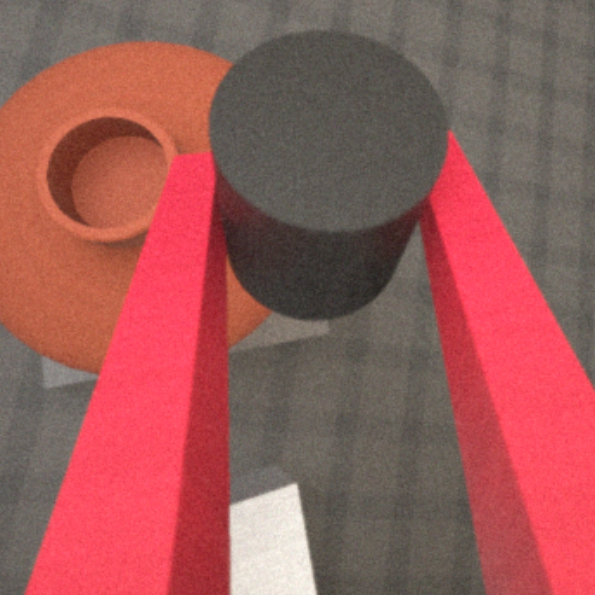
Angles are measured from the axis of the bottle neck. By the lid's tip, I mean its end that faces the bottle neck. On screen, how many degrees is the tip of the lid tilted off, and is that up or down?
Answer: 18°, down
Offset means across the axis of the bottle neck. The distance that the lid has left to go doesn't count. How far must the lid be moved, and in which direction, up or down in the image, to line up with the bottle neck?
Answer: 10.7 mm up
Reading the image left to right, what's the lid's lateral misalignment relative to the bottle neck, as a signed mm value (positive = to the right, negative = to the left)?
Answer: +32.2 mm
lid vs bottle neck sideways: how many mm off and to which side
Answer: 32.2 mm, right
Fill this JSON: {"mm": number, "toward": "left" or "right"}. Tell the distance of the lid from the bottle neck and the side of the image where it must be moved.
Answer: {"mm": 32.2, "toward": "left"}
